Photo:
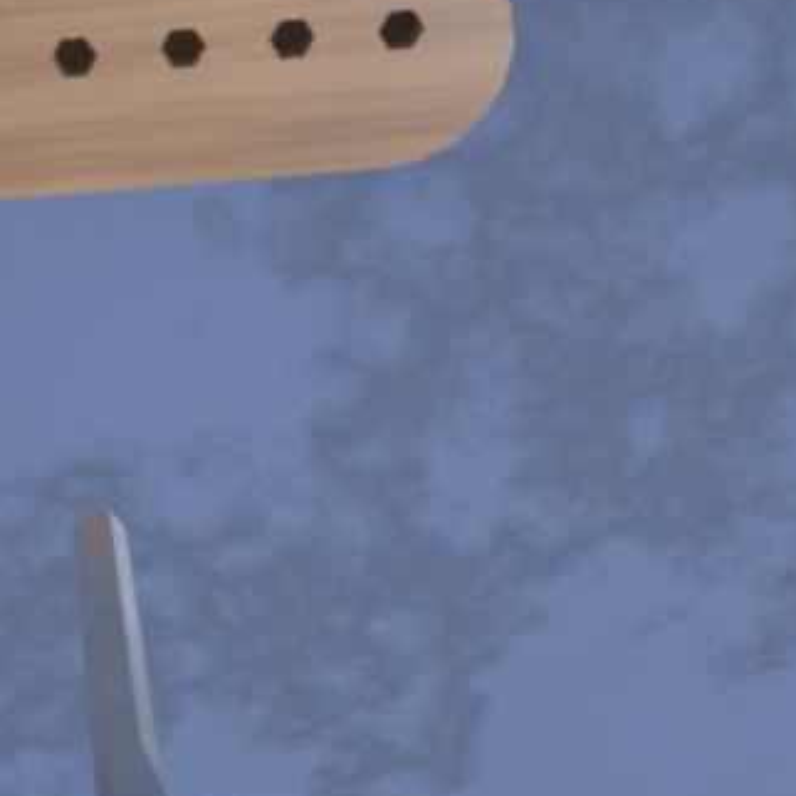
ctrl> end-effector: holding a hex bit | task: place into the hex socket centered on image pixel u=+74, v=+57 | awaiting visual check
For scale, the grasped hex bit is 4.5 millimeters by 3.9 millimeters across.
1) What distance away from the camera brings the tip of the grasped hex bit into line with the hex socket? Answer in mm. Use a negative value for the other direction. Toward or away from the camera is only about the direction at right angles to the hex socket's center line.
-27.0
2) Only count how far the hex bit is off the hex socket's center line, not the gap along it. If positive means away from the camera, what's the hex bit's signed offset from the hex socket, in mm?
+27.0 mm
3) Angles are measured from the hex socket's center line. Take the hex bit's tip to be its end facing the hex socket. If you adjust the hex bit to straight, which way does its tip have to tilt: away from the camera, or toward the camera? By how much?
Toward the camera, 1.9 degrees
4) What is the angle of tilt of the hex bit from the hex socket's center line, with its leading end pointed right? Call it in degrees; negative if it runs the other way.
-2.5
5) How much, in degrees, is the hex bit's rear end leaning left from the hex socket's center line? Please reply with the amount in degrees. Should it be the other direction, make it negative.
-2.5
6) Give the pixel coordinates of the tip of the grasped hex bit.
(97, 527)
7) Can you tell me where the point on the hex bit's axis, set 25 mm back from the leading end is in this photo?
(127, 771)
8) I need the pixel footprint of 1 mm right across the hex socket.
9.8
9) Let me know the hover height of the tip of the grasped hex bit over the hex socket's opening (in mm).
39.7 mm
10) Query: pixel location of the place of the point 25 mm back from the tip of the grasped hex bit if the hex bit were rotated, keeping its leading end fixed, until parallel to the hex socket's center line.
(111, 781)
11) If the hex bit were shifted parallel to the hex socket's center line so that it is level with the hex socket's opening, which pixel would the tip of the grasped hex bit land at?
(84, 284)
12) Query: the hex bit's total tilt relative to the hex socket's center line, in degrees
3.1°
